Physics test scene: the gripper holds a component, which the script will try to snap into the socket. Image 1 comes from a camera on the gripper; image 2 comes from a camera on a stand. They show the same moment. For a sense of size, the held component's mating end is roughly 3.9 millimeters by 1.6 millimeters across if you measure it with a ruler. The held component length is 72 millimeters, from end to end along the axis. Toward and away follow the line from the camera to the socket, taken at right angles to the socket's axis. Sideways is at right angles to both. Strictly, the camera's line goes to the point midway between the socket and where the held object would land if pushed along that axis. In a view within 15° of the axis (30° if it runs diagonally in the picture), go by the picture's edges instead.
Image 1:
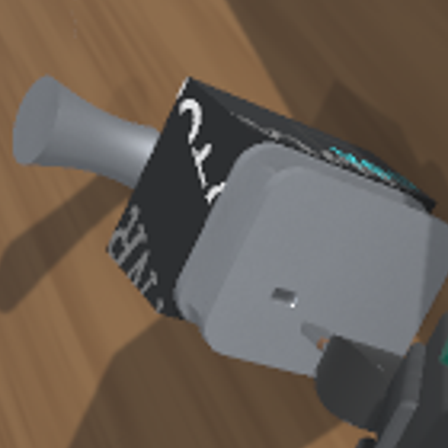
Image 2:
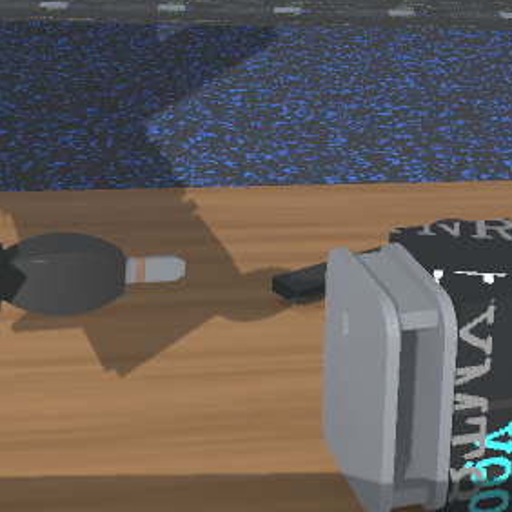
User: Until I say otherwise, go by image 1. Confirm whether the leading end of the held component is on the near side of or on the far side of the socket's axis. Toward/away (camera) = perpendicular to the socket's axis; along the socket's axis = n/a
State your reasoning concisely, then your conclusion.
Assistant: Image 1: tip at (308, 326), socket at (284, 296)
Image 2: tip at (184, 267), socket at (346, 324)
Let g be the gap along the axis, d the offset away from image 1's camera, and s the offset to the right in image 1
s ≈ -0.5 mm
In image 1 it looks 5.0 mm out along the axis: 0.63 g + 0.78 d = 5.0
In image 2 it looks 24.6 mm out along the axis: 0.95 g + 0.23 d - 0.19 s = 24.6
Solving: g = 30.1 mm, d = -17.9 mm
Answer: Near side
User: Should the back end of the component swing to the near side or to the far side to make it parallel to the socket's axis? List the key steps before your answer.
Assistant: Tip at (308, 326)
20 mm back along its center line: (378, 391)
If it were straight, that would be at (384, 402)
The difference has a component of 11.3 px to the near side
At about 5.85 px/mm, that's 11.3 / 5.85 = 1.9 mm
Its back end leans asin(1.9 / 20) = 5° that way, so its tip points to the far side
Answer: Far side
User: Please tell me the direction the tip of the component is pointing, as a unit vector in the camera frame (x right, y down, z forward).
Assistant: [-0.52, -0.41, 0.75]
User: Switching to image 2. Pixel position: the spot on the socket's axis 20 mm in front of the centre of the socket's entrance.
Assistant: (234, 337)
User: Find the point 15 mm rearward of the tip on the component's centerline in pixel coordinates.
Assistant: (89, 272)
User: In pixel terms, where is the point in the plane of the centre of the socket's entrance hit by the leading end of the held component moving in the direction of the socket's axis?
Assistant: (362, 250)
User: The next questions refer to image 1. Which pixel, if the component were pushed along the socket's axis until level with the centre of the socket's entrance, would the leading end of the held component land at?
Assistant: (215, 231)
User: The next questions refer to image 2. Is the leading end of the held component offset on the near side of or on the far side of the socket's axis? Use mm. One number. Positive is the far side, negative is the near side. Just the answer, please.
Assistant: -13.2
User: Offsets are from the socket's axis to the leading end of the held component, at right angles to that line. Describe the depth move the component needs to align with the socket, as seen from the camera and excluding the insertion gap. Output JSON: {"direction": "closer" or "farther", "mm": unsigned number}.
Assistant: {"direction": "farther", "mm": 13.2}
